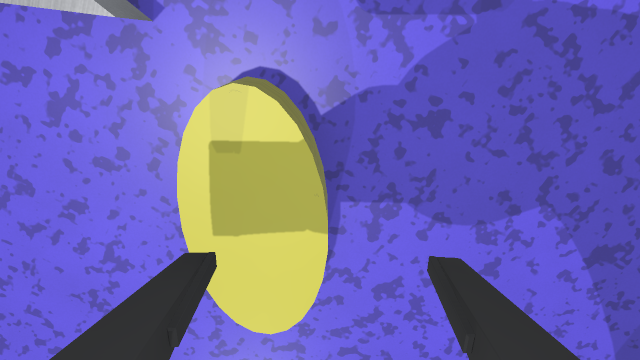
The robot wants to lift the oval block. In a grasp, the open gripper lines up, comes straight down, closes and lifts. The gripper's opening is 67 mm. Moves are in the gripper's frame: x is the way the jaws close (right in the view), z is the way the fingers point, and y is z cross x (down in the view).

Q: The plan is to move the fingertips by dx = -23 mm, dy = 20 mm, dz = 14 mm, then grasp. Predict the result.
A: The fingers miss it, and close on air.

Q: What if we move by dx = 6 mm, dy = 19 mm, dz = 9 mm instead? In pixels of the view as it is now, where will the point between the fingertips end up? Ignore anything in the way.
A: (338, 292)

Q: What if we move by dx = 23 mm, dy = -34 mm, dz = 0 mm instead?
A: (404, 161)
